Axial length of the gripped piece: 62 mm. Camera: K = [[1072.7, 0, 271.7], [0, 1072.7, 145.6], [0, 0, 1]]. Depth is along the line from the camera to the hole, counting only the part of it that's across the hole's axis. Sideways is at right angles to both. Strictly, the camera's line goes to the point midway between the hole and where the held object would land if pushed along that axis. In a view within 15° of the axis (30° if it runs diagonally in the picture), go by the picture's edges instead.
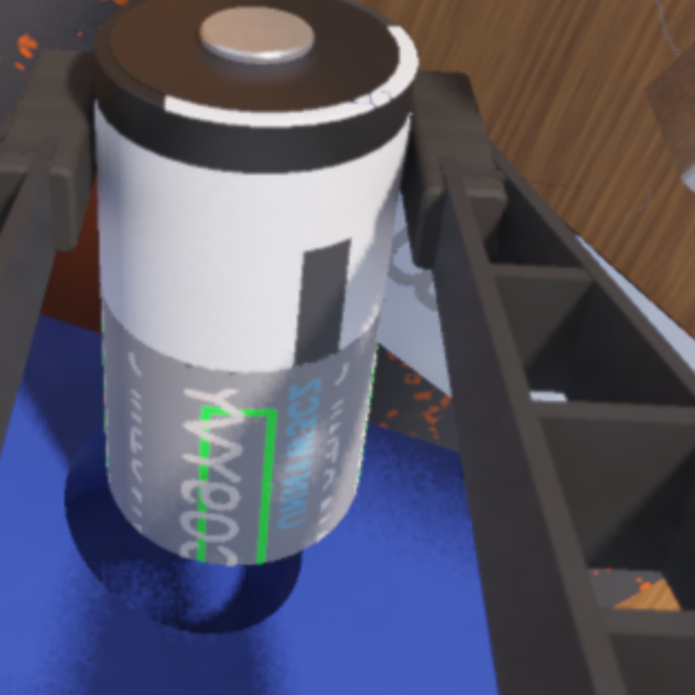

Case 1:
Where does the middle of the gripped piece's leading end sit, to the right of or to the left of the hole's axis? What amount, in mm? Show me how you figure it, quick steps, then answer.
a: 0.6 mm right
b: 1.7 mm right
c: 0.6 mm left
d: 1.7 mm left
Tip at [233, 460], hole at [187, 514]
Gap along the axis ≈ 12.4 mm
Pushed straight in, it lands at [199, 518]
Its miss has a component of 12.3 px to the right
Scale that way ≈ 7.35 px/mm
Offset = 12.3 / 7.35 = 1.7 mm
Answer: b

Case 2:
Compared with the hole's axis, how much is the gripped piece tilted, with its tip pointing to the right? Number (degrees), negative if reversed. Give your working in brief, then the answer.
Tip at [233, 460]
50 mm back along its center line: [251, 133]
If it were straight, that would be at [408, 166]
The difference has a component of 149.8 px to the left
At about 9.21 px/mm, that's 149.8 / 9.21 = 16.3 mm
Its tail end leans asin(16.3 / 50) = 19° that way, so its tip points to the right
Answer: 19

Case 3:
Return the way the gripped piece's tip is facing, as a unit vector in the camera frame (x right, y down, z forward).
[-0.06, 0.85, 0.52]

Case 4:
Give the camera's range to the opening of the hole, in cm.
15.6 cm

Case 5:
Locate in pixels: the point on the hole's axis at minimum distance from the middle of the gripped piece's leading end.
[221, 456]
